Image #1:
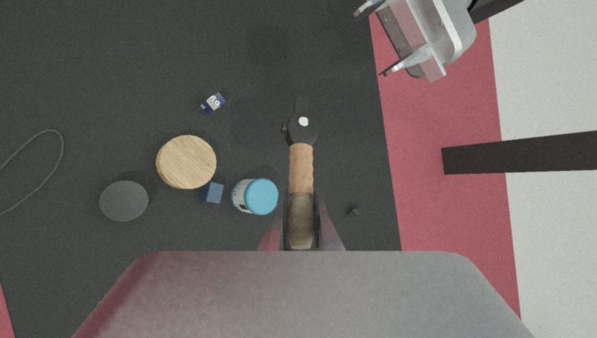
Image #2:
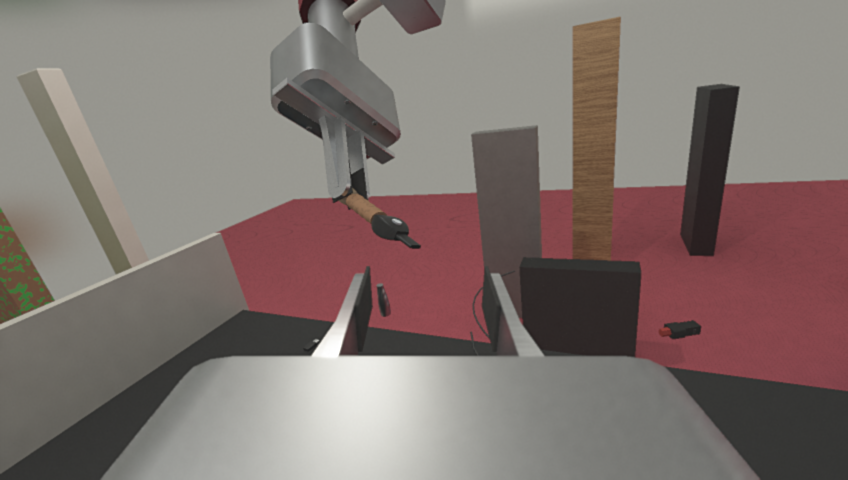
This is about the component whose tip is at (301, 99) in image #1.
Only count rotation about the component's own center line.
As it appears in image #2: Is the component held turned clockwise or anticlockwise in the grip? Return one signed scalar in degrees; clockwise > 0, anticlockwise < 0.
-14
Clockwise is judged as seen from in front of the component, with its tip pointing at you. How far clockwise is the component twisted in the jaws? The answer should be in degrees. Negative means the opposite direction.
-14
